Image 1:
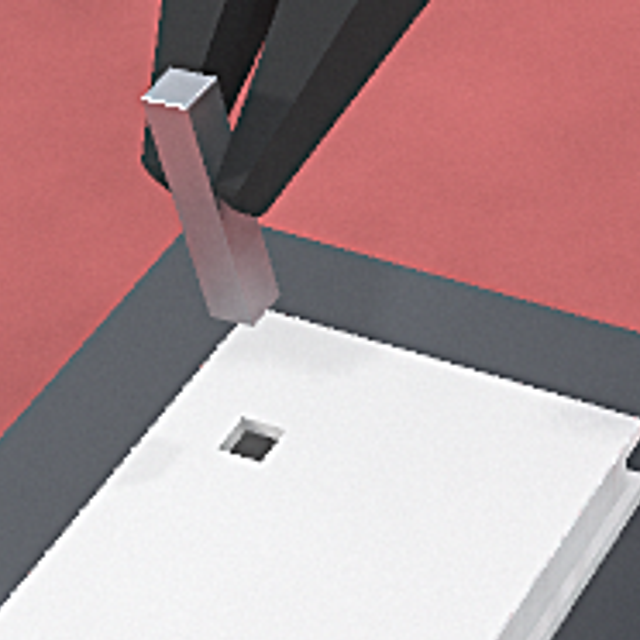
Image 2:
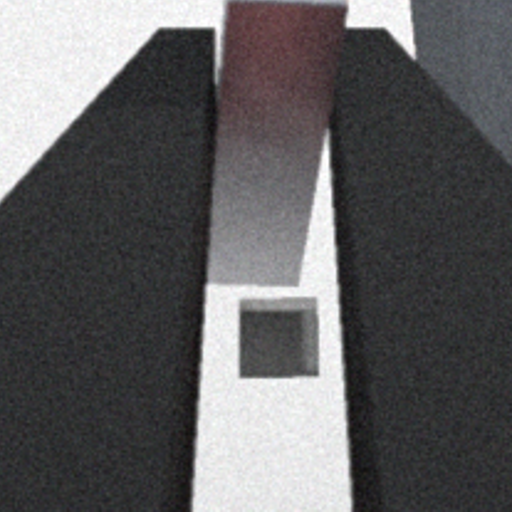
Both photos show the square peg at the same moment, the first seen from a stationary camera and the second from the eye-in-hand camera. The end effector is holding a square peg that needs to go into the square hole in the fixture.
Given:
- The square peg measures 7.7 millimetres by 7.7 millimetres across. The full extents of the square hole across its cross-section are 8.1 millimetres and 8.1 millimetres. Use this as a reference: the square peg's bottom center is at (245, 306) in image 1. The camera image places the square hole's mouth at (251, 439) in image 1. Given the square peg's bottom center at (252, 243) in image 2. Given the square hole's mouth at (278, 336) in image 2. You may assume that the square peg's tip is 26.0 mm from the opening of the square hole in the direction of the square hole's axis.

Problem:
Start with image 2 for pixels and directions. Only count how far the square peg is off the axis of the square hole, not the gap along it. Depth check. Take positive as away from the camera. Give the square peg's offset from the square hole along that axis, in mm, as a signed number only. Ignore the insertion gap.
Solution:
-3.0
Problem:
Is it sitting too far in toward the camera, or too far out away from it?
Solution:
Too far in toward the camera
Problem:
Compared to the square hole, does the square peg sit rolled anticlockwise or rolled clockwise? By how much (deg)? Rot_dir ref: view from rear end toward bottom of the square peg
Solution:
1° clockwise
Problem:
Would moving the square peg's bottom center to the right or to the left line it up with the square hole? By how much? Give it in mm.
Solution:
2.4 mm right
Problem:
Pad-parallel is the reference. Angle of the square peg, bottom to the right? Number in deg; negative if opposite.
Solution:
-4
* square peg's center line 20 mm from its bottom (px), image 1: (212, 200)
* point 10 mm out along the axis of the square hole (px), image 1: (240, 393)
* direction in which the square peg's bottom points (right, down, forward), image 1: [0.08, 0.64, 0.76]
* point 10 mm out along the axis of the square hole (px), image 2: (279, 292)
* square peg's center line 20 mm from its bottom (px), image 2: (268, 116)
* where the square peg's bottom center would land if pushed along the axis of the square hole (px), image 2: (255, 367)
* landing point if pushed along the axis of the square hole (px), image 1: (274, 431)
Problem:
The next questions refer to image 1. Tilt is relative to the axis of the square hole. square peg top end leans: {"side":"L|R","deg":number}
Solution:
{"side":"L","deg":3}
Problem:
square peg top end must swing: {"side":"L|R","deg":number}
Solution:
{"side":"R","deg":3}
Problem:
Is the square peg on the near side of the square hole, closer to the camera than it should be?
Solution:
No
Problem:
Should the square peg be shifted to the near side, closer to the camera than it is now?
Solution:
Yes
